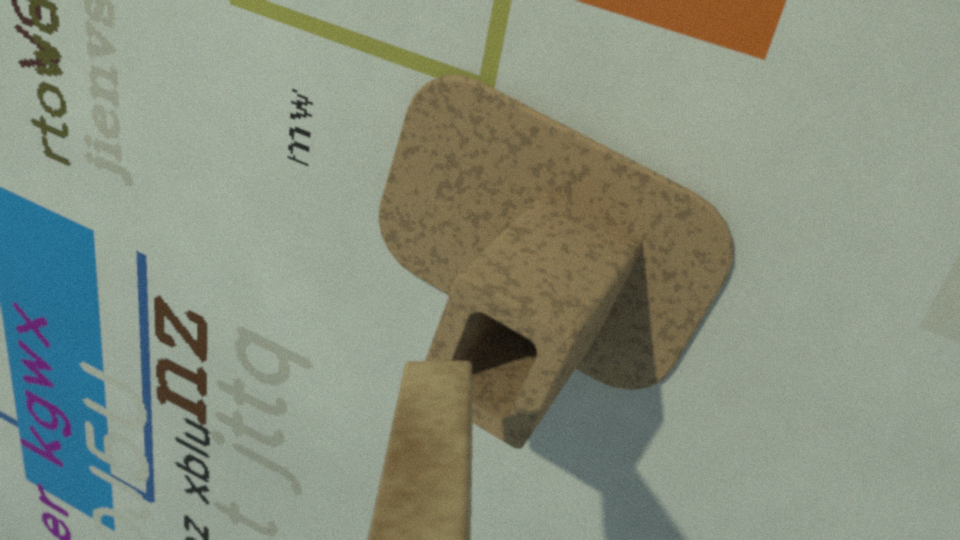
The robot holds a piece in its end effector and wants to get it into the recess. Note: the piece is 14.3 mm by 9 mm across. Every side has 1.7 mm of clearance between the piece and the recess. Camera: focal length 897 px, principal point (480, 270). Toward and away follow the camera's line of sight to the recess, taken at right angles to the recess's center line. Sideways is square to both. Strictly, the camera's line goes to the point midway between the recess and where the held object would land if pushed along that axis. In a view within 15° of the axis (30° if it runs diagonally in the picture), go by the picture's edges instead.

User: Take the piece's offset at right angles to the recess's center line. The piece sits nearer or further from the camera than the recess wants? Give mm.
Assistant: Nearer, 8 mm.
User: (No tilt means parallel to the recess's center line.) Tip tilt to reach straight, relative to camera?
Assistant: 25° toward the camera.
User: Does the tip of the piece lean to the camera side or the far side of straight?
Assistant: It leans to the far side, by 25°.
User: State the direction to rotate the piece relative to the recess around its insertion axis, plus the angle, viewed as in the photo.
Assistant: clockwise, 22°
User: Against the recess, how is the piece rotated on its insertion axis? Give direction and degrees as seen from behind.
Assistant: Anticlockwise 22°
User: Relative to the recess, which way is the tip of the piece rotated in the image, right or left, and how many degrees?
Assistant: Left, 14 degrees
